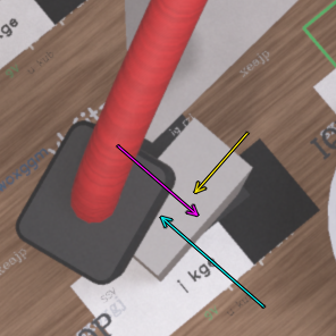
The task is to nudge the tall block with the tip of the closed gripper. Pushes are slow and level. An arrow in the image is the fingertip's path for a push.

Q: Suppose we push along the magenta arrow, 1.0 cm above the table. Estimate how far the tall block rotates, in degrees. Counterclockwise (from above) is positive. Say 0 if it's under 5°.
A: -50
